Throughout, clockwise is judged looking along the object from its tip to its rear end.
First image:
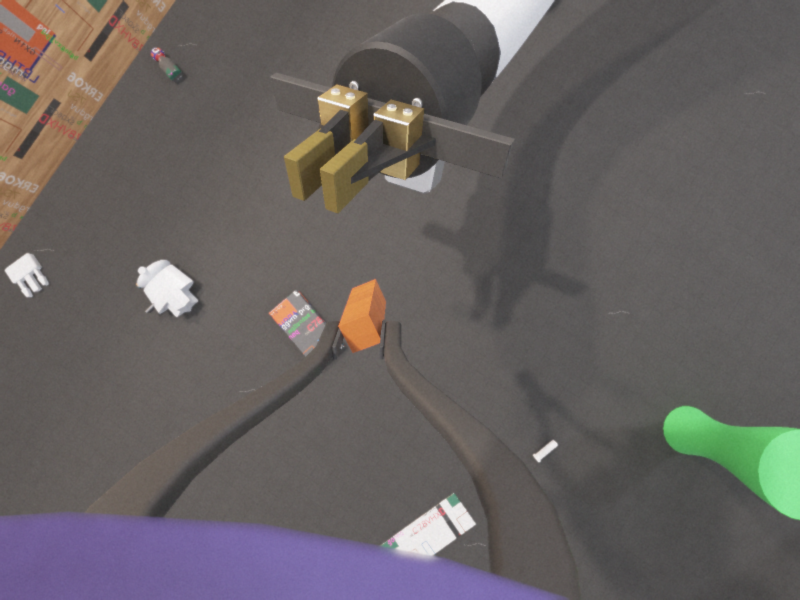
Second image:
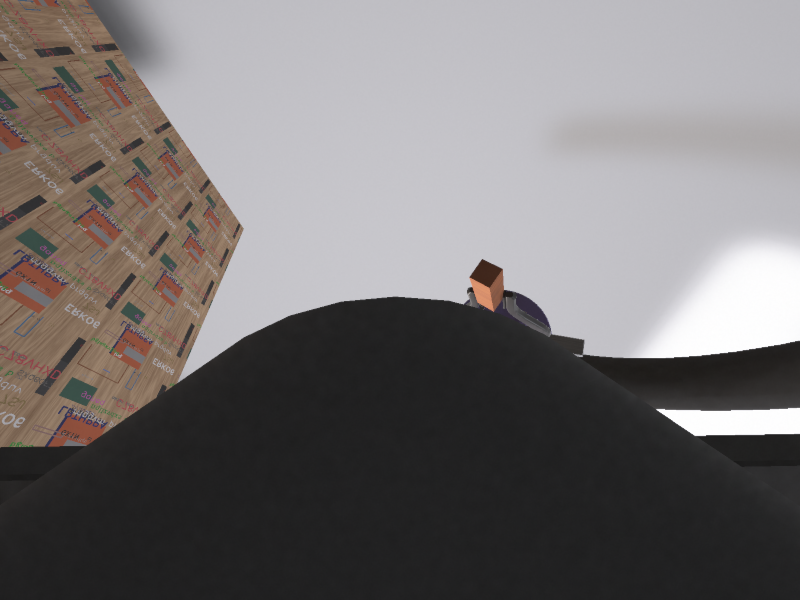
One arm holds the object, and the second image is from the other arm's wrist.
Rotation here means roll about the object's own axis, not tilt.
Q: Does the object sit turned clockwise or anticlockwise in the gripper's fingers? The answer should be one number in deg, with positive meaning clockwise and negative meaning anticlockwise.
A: 22.8
